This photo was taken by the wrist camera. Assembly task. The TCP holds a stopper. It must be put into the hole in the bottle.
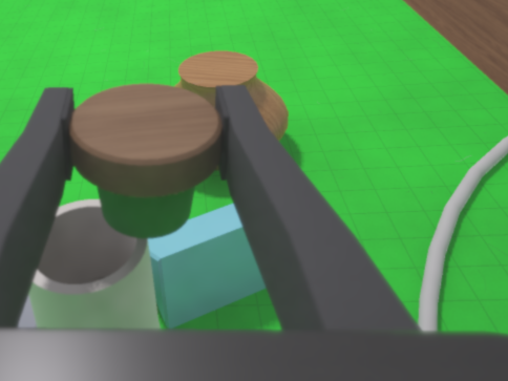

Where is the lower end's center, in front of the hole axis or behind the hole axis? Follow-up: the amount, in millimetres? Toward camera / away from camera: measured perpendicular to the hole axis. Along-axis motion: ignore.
Behind, 6 mm
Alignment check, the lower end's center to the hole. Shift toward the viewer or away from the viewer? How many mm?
Toward, 6 mm
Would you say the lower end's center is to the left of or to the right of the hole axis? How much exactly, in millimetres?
Right, 19 mm
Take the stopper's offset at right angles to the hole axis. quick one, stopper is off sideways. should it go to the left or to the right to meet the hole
to the left
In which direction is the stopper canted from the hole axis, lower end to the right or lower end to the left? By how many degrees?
Left, 5.1°
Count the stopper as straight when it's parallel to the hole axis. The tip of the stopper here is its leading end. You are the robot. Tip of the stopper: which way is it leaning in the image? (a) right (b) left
b
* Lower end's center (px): (146, 207)
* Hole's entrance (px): (83, 242)
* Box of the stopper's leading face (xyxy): [101, 179, 190, 238]
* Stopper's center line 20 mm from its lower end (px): (145, 149)
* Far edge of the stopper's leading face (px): (139, 179)
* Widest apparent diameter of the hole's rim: 107 px
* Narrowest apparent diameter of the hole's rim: 75 px
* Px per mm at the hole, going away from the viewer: 2.5
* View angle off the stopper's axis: 50.5°
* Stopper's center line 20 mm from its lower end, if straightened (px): (138, 150)
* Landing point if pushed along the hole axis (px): (147, 216)
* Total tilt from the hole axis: 5.1°
